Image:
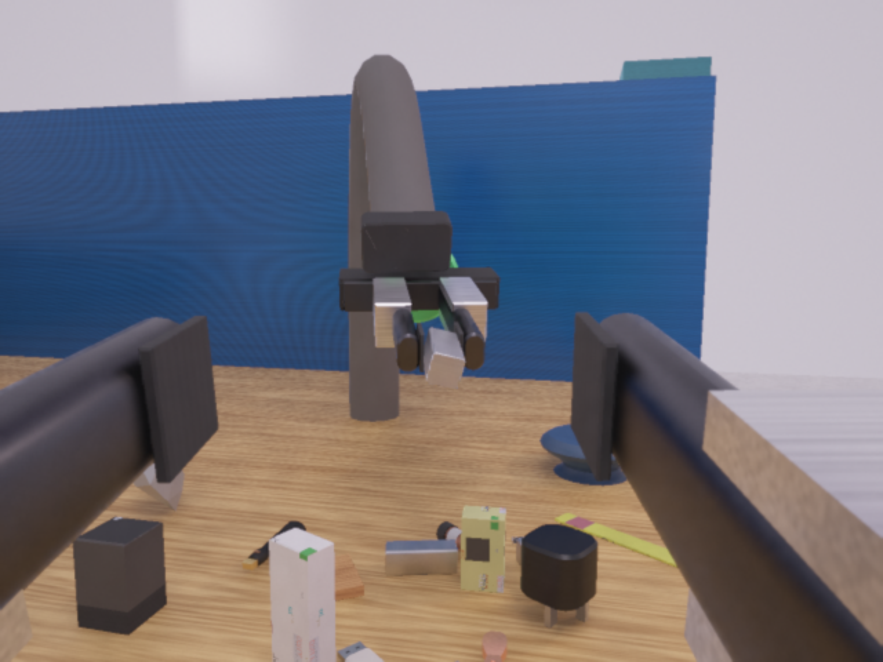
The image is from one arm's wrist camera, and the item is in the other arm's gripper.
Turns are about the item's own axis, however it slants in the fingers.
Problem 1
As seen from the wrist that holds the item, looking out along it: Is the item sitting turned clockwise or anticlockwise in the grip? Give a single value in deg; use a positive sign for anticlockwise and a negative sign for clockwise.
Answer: 14

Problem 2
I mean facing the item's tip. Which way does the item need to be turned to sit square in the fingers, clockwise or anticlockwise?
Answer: anticlockwise
